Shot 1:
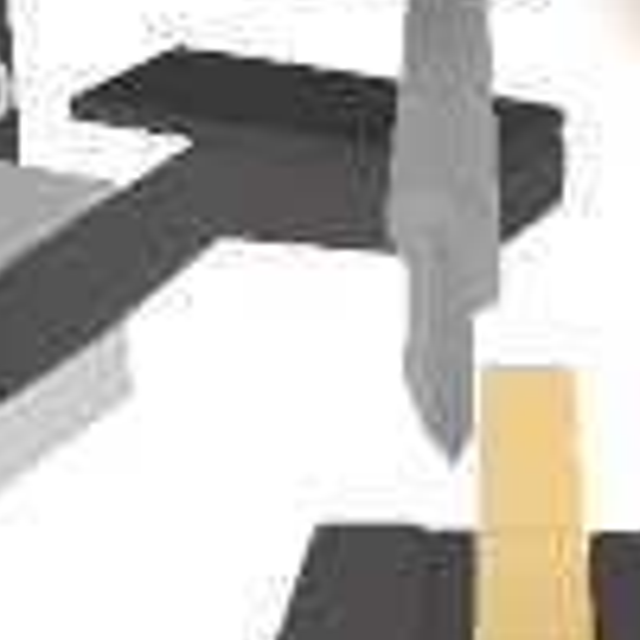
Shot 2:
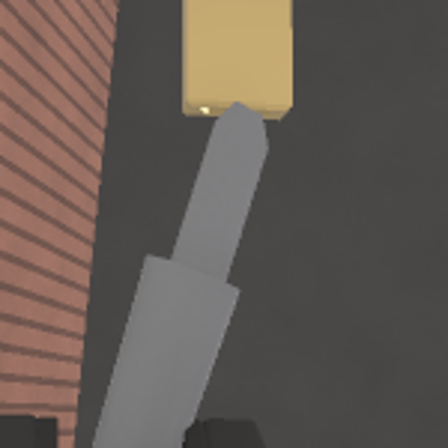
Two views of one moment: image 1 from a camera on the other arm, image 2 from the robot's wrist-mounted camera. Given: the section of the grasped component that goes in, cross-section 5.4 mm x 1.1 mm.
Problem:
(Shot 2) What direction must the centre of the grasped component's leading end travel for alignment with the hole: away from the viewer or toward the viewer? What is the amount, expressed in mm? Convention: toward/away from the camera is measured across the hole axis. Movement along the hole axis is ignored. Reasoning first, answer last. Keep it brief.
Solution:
Shot 2: tip at (247, 108), hole at (235, 112)
Shot 1: tip at (442, 445), hole at (523, 444)
Let g be the gap along the axis, d the offset away from shot 2's camera, and s the offset to the right in shot 2
s ≈ 0.9 mm
In shot 2 it looks -0.4 mm out along the axis: 0.97 g + 0.24 d = -0.4
In shot 1 it looks -3.7 mm across the axis (right is positive): 0.98 d - 0.19 s = -3.7
Solving: g = 0.5 mm, d = -3.6 mm
Final answer: 3.6 mm away

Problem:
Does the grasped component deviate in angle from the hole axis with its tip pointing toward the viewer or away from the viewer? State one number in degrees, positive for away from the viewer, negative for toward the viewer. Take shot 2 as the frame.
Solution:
3

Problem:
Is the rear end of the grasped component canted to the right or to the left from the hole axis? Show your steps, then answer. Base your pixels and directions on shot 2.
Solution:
Tip at (247, 108)
20 mm back along its center line: (170, 349)
If it were straight, that would be at (242, 362)
The difference has a component of 72.0 px to the left
At about 13.05 px/mm, that's 72.0 / 13.05 = 5.5 mm
Its rear end leans asin(5.5 / 20) = 16° that way, so its tip points to the right
Final answer: Left

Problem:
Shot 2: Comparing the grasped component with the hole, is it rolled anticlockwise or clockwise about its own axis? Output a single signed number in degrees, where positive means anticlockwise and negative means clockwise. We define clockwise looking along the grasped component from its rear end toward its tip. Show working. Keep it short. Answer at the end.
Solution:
Across its tip, its midline runs from (234, 101) to (259, 114)
Matched to the hole, that would run from (230, 102) to (263, 113)
So it's rolled about 30° clockwise
Final answer: -30
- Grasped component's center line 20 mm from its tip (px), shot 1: (446, 179)
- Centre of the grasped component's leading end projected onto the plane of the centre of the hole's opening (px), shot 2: (247, 102)
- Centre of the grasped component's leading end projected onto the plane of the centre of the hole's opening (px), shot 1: (442, 450)
